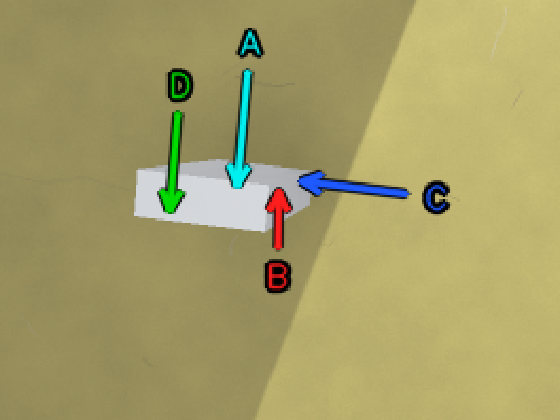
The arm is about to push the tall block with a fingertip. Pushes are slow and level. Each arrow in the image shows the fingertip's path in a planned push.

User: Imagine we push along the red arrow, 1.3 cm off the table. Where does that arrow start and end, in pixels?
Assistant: From [278, 246] to [278, 192]

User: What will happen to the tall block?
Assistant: It slides, and turns counterclockwise by about 30° (seen from above).
